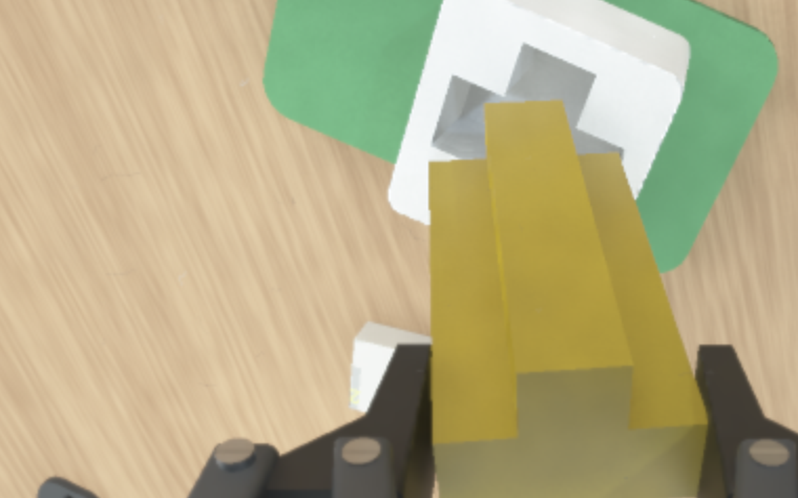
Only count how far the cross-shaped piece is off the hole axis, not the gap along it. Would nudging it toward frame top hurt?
No

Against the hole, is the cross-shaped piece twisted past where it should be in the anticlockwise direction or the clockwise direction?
anticlockwise

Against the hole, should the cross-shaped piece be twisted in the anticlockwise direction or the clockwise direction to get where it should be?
clockwise

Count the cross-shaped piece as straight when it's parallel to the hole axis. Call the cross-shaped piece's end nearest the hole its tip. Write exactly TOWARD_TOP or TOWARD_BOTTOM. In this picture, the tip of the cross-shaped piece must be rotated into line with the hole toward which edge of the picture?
TOWARD_BOTTOM

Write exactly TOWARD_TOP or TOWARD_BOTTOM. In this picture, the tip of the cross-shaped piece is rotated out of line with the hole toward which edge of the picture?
TOWARD_TOP

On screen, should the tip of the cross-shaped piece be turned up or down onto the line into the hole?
down

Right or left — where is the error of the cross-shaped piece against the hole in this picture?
Right

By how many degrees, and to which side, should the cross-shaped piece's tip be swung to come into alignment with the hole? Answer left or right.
15.3 degrees, right

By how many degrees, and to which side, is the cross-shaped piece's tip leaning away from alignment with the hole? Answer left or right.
15.3 degrees, left
